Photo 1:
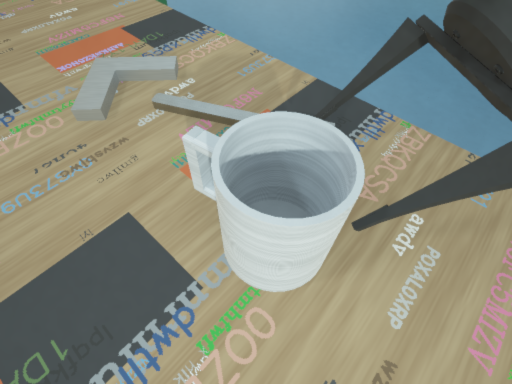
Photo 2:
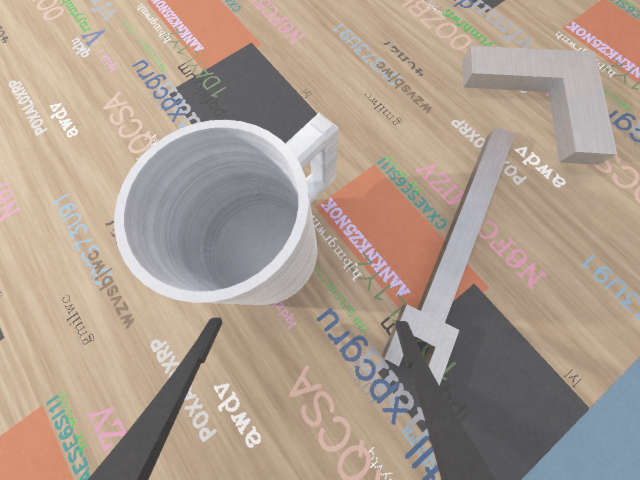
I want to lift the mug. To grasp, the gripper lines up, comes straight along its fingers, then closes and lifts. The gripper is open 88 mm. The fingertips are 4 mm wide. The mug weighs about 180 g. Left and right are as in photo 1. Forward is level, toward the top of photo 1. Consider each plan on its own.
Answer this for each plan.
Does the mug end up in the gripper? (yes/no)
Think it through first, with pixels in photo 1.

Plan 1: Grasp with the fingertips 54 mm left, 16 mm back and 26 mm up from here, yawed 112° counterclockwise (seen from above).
Open fingertips: (181, 189) and (312, 133)
Their height above the table: 58 mm
Way in: clear.
The fingers overlap it by 20 mm from their tips.
Width at the pads: 48 mm
Once gripped, the pads press on it head-on.
Weight: about 180 g
Center of mass: (269, 208)
The pads can hold that.
Answer: yes

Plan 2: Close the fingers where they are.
Open fingertips: (311, 126) and (352, 223)
Their height above the table: 32 mm
Way in: clear.
Between the pads: nothing. They close 10 mm to the side of it.
Answer: no
